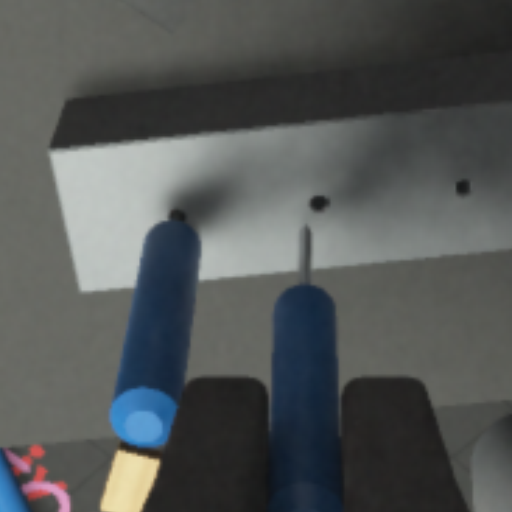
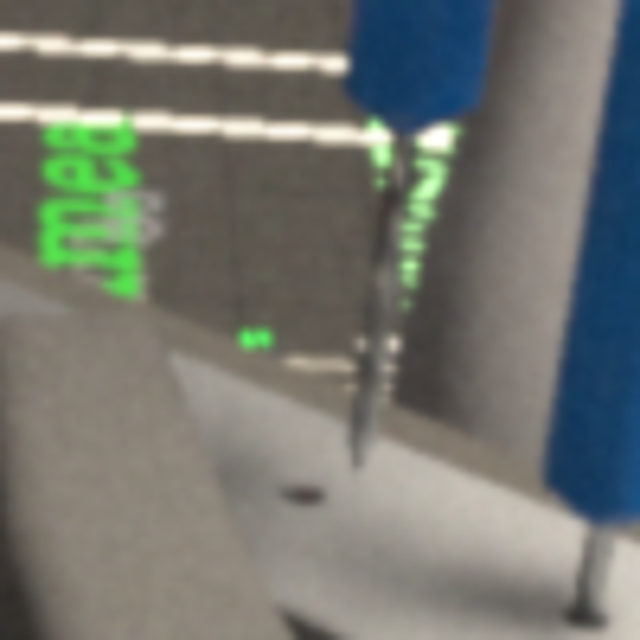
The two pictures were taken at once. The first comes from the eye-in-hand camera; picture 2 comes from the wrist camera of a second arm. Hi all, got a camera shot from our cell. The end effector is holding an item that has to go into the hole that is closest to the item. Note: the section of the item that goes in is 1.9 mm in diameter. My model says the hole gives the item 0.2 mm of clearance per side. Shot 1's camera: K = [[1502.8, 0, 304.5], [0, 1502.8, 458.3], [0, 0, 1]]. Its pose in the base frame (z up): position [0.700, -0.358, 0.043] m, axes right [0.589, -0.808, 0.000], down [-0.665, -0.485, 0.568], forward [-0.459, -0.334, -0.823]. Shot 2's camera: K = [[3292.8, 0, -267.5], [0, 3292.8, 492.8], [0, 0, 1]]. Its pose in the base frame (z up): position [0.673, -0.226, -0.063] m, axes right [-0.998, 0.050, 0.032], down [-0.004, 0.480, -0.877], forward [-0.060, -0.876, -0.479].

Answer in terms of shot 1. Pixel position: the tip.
[304, 224]
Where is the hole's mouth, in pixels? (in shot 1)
[319, 203]
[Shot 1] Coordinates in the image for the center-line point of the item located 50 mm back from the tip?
[304, 399]
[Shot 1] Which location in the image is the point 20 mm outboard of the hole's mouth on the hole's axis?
[320, 263]
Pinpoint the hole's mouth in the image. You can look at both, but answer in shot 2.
[302, 493]
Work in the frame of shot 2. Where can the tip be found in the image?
[357, 474]
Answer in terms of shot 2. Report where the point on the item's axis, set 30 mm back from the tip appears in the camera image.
[416, 53]
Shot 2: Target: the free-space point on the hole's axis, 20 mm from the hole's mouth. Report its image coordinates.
[337, 221]
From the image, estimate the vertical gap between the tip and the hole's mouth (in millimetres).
2 mm
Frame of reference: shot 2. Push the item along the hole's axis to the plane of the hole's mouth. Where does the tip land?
[354, 495]
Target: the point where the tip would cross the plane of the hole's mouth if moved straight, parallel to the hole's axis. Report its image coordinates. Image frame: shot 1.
[304, 219]
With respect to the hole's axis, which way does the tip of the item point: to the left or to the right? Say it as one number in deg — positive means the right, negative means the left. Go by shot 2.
0
